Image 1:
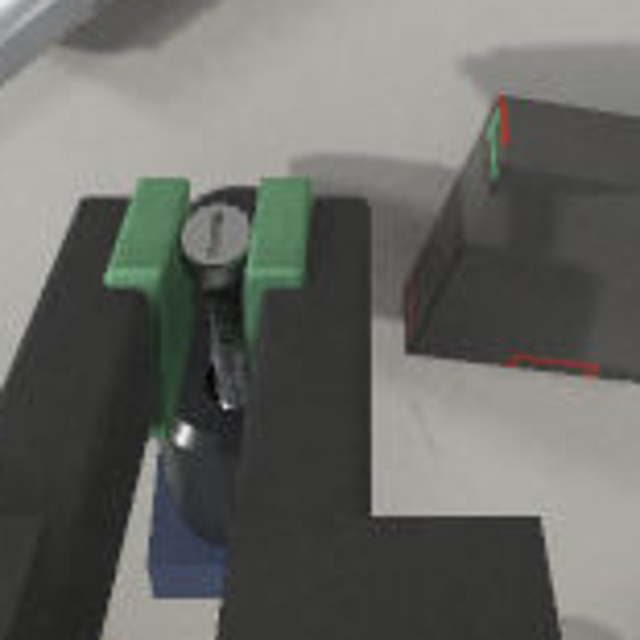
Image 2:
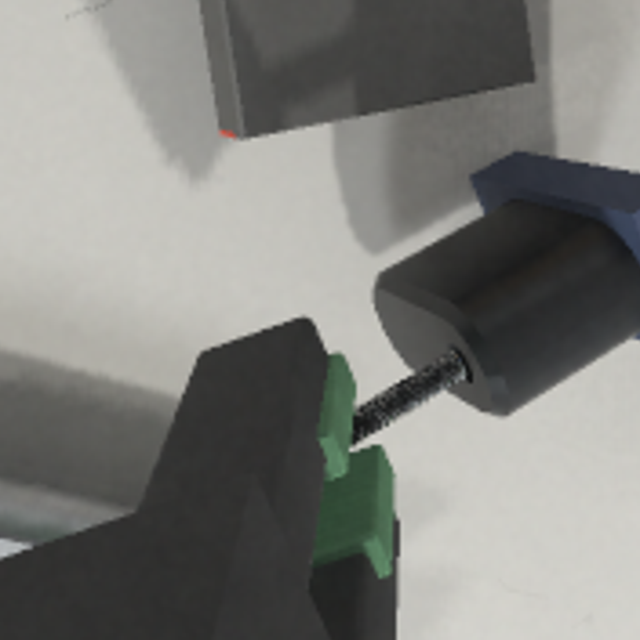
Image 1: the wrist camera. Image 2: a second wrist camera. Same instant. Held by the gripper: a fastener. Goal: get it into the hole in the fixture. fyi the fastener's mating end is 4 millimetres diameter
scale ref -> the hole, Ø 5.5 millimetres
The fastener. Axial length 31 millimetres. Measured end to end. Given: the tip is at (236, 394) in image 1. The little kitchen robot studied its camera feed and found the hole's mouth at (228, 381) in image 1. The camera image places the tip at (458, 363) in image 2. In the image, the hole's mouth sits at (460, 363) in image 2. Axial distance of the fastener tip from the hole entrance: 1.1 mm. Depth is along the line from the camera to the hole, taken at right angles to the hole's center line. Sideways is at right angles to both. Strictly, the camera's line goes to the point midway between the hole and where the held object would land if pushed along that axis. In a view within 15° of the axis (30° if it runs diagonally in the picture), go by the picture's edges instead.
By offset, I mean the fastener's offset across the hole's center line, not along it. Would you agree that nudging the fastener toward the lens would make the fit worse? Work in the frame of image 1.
Yes
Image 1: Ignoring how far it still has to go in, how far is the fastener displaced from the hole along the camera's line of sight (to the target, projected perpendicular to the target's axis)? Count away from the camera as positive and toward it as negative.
-2 mm
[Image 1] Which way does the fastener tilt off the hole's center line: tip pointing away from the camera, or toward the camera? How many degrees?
0 deg
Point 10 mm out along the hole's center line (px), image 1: (222, 334)
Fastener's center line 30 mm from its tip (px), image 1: (216, 241)
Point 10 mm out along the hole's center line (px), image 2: (393, 403)
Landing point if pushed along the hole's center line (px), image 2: (465, 359)
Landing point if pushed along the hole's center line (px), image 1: (236, 399)
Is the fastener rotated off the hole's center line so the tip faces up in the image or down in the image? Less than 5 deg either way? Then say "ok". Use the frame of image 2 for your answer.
ok
